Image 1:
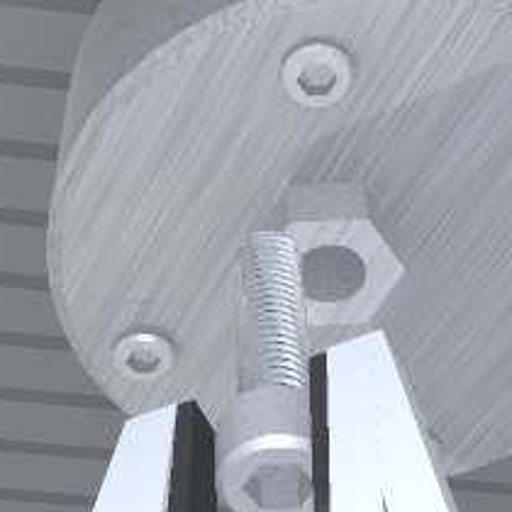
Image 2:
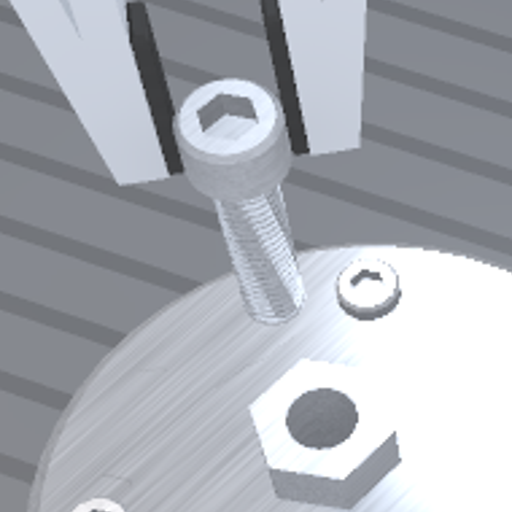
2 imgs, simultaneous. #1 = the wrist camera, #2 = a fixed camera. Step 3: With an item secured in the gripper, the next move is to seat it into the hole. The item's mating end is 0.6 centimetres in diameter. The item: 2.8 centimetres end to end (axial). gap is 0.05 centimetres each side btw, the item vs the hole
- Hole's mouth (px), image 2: (322, 418)
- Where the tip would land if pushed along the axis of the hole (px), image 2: (285, 341)
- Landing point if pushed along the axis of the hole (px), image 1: (265, 209)
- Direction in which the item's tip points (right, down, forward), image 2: [-0.05, 0.49, 0.87]

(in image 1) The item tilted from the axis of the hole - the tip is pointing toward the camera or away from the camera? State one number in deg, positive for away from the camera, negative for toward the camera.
0
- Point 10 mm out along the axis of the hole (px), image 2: (308, 362)

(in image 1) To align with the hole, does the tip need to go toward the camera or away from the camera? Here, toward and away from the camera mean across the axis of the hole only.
Away

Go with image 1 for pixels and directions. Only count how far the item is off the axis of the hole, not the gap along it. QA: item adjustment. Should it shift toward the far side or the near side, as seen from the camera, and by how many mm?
Far side, 8.2 mm
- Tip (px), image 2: (274, 300)
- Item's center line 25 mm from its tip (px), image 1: (278, 461)

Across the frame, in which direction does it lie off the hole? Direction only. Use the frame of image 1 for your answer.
left
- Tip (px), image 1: (268, 255)
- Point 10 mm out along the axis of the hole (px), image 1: (337, 342)
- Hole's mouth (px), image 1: (329, 274)
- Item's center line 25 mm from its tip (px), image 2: (232, 135)
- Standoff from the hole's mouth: 7.1 mm
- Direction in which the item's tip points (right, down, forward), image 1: [-0.02, -0.61, 0.79]

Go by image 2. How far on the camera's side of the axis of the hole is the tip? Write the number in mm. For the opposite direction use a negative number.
-9.7
